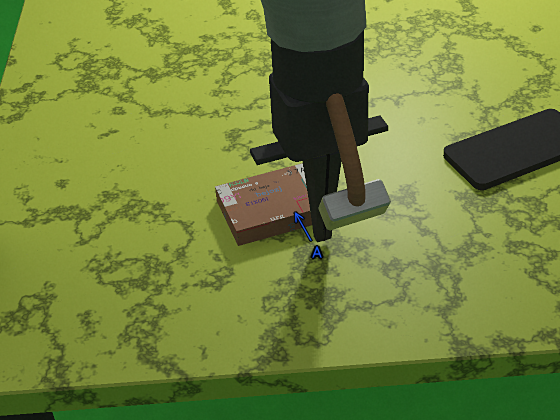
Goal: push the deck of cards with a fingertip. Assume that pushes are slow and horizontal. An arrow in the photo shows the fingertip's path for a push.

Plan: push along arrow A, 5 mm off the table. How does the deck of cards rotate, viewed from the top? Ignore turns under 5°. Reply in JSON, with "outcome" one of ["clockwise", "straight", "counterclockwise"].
{"outcome": "counterclockwise"}
